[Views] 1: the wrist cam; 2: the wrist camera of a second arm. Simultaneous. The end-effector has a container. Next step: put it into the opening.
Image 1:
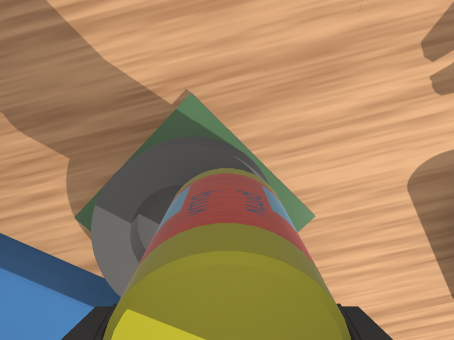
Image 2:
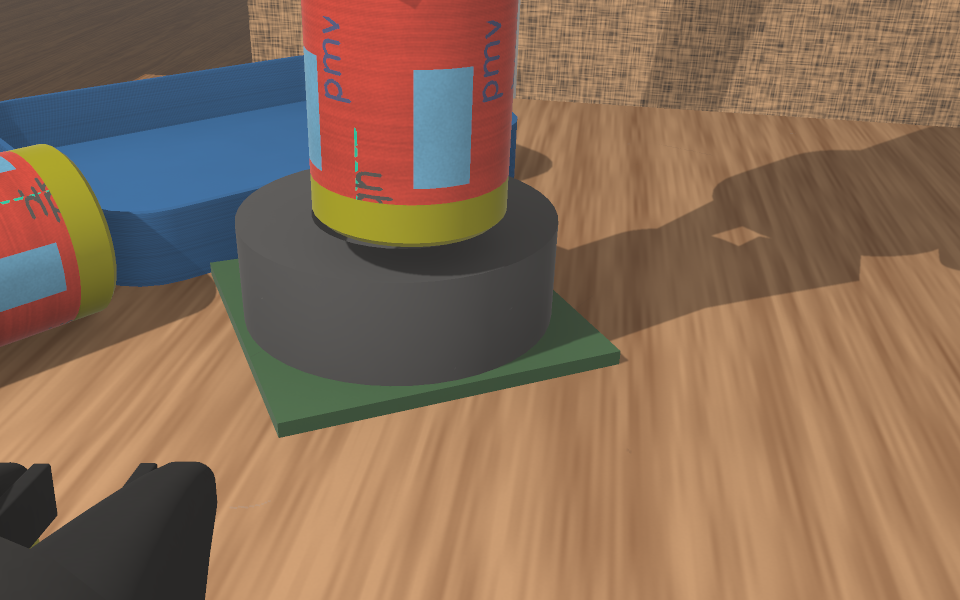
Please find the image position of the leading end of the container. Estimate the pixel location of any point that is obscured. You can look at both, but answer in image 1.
[226, 224]

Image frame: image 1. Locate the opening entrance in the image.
[185, 238]

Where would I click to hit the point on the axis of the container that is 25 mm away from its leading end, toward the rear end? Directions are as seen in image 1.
[226, 246]

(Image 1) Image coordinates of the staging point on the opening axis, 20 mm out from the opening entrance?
[180, 256]

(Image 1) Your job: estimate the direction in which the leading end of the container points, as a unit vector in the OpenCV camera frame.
[0.00, -0.22, 0.98]

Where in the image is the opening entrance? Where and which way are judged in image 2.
[403, 210]

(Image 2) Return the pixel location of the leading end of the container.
[410, 209]

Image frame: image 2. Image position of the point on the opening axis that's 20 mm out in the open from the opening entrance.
[403, 152]

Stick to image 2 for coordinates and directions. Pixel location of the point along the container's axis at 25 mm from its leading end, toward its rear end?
[410, 128]

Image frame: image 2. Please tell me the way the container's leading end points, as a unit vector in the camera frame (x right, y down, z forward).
[-0.03, 0.88, 0.48]

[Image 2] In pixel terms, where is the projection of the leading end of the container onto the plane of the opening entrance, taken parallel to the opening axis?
[410, 242]

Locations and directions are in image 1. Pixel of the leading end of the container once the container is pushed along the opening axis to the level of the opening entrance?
[226, 216]

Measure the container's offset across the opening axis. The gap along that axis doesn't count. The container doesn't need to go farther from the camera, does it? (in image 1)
Yes, it does.

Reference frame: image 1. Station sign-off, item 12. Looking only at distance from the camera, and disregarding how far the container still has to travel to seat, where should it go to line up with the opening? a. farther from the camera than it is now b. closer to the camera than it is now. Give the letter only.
a

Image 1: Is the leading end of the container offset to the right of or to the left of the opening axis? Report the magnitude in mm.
20 mm right

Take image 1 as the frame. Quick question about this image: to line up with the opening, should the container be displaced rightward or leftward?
It should be displaced leftward.

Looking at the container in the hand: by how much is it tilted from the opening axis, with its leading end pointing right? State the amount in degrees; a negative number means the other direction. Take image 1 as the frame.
0

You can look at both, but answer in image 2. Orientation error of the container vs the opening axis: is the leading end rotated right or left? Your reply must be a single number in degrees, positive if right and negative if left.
0
